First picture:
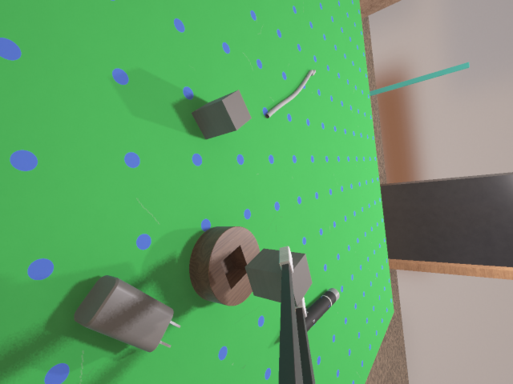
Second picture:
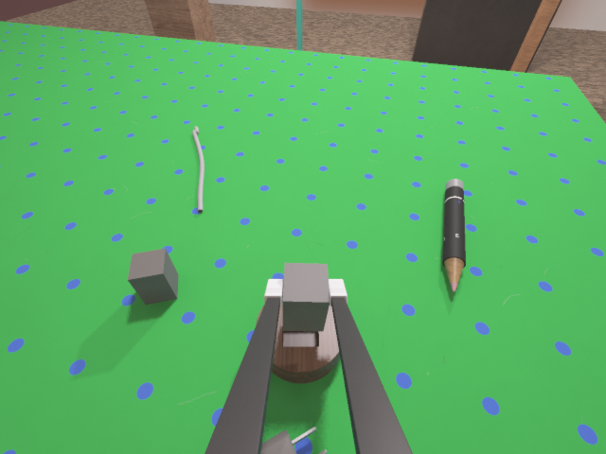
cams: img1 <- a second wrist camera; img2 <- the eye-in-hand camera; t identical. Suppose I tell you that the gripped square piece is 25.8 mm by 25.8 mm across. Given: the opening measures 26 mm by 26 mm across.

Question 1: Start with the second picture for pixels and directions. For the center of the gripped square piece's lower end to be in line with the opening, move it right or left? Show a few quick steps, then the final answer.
Leading end at (303, 312), opening at (300, 328)
Gap along the axis ≈ 23.5 mm
Pushed straight in, it lands at (303, 328)
Its miss has a component of 2.6 px right
Scale that way ≈ 1.4 px/mm
Offset = 2.6 / 1.4 = 1.9 mm
So: Left
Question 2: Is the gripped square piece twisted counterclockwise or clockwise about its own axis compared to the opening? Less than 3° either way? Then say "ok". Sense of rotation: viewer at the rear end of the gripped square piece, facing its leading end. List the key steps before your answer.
Across its leading end, its midline runs from (283, 312) to (322, 312)
Matched to the opening, that would run from (283, 312) to (322, 312)
So it's rolled about 0°
So: ok
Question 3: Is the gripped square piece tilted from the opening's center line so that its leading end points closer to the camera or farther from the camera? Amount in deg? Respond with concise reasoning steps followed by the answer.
Leading end at (303, 312)
30 mm back along its center line: (305, 288)
If it were straight, that would be at (303, 287)
The difference has a component of 0.6 px closer to the camera
At about 1.46 px/mm, that's 0.6 / 1.46 = 0.4 mm
Its rear end leans asin(0.4 / 30) = 1° that way, so its leading end points farther from the camera
So: Farther, 1°
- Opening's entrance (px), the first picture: (235, 266)
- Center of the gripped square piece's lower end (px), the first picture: (258, 271)
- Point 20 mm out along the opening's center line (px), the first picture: (254, 268)
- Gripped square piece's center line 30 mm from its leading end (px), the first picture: (292, 277)
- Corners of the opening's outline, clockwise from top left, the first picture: (220, 262), (240, 244), (249, 270), (231, 289)
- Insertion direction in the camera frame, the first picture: [-0.79, 0.08, 0.61]
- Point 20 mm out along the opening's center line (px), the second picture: (300, 315)
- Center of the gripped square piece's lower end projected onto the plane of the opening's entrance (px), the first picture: (236, 268)
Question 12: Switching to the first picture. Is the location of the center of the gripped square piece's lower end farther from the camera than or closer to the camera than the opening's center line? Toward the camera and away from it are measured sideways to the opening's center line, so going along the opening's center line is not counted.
Farther
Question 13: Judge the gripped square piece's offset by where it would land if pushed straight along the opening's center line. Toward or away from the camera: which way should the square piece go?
Toward the camera
